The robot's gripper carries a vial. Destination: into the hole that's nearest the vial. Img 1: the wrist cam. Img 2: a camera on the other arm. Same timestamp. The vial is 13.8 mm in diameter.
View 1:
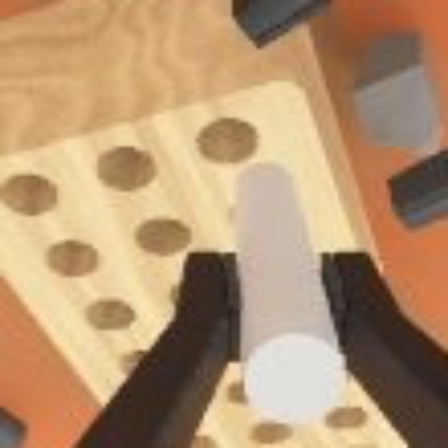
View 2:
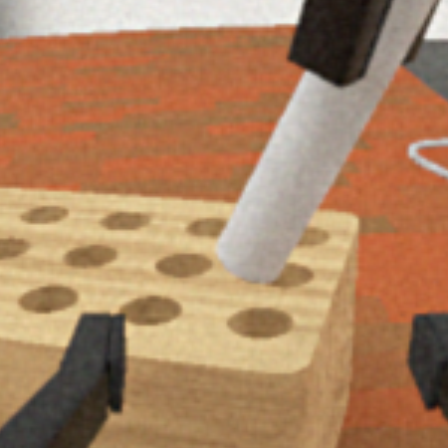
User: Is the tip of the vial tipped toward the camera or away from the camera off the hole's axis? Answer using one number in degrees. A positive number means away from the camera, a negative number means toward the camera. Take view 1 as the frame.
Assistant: 27

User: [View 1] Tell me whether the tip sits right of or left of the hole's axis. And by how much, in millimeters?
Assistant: Right, 7 mm
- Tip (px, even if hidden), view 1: (264, 191)
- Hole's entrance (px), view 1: (228, 142)
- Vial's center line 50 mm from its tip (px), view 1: (279, 281)
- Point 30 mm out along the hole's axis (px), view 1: (233, 238)
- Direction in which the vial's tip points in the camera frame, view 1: [0.04, -0.35, 0.94]
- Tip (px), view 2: (246, 262)
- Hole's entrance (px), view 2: (260, 322)
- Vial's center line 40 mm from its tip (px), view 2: (335, 99)
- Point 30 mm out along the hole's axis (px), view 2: (260, 190)
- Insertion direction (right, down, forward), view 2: [0.04, 0.90, 0.44]
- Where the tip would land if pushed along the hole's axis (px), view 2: (246, 337)
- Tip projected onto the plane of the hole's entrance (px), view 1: (259, 138)
